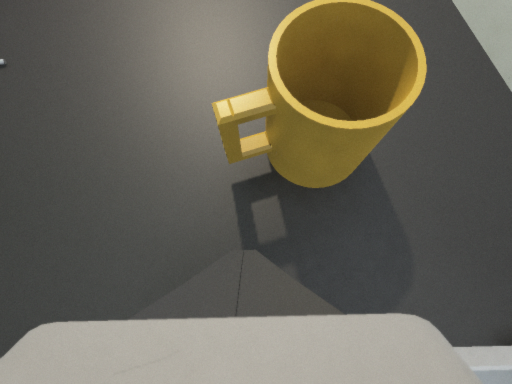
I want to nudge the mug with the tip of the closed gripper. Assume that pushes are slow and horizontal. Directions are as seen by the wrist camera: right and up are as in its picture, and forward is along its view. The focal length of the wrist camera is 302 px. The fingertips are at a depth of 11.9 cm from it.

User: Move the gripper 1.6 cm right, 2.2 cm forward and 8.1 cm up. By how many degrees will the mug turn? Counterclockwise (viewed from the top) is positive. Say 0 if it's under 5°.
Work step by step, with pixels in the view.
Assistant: The push goes from (244, 258) to (280, 74).
In the view, it goes mostly up.
The center of mass is at (313, 117). Projected to the push's height, it's at (327, 76).
The push's line passes left of the center of mass.
Pushing up, left of the center of mass, turns it clockwise.
Answer: -21
